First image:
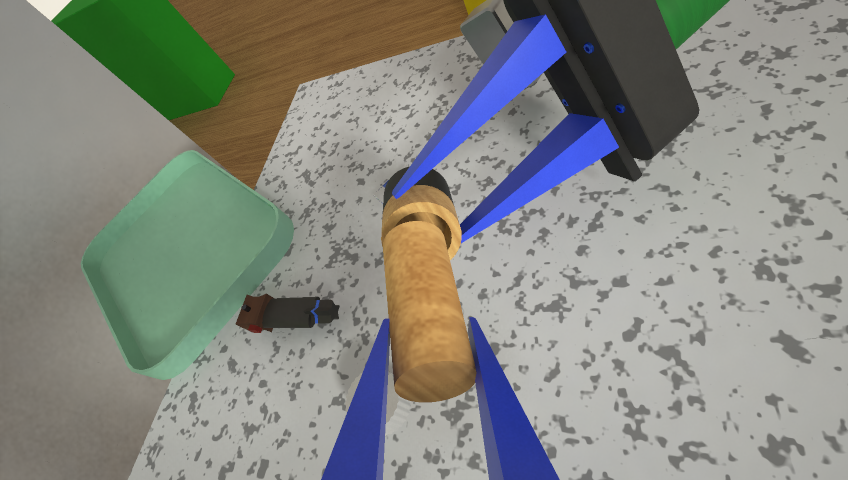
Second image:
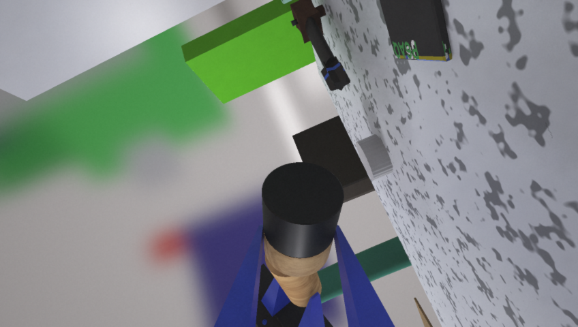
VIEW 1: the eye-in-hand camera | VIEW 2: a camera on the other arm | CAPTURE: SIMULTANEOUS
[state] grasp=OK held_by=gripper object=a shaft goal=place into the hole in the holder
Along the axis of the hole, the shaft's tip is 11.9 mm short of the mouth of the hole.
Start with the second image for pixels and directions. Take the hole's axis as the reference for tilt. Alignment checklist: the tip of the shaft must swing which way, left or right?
right
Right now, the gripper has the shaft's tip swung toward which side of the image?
Left
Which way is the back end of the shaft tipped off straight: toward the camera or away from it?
The back end is tipped away from the camera.
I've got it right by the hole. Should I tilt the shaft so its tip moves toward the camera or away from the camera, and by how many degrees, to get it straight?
Tip away from the camera, 6.8°
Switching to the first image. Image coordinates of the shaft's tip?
(414, 244)
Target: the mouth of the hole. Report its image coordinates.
(421, 239)
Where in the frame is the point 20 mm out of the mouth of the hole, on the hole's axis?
(424, 261)
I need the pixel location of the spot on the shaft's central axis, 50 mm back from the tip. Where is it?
(429, 338)
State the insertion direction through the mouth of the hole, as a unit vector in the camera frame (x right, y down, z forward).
[-0.06, -0.50, 0.87]
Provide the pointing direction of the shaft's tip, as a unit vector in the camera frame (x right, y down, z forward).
[-0.13, -0.69, 0.71]
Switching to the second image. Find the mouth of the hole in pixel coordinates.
(297, 245)
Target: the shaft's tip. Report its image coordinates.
(286, 254)
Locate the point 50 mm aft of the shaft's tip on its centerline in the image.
(300, 280)
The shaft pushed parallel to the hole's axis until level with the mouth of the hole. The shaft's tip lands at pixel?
(287, 244)
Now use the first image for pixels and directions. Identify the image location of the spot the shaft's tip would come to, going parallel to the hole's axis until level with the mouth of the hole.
(413, 231)
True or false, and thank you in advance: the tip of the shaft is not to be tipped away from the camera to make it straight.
False
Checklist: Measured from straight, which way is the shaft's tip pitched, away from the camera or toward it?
The tip is pitched 14.4° toward the camera.
